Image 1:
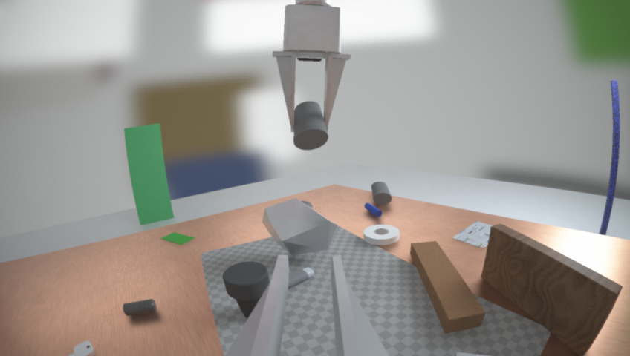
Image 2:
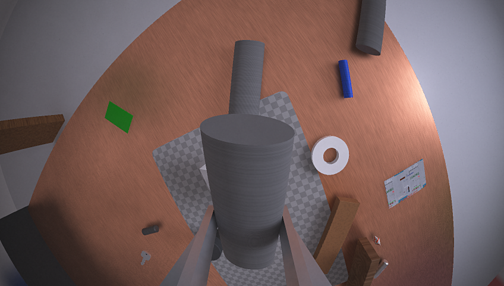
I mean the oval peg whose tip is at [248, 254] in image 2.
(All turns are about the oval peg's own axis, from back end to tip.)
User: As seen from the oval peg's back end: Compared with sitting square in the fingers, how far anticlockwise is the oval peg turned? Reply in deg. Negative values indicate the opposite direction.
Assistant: -15

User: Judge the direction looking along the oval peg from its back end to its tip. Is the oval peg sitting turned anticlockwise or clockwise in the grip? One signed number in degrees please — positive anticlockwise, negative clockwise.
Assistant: -15

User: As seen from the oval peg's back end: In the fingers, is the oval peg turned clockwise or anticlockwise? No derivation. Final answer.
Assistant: clockwise

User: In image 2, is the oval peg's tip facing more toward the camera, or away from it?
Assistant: away
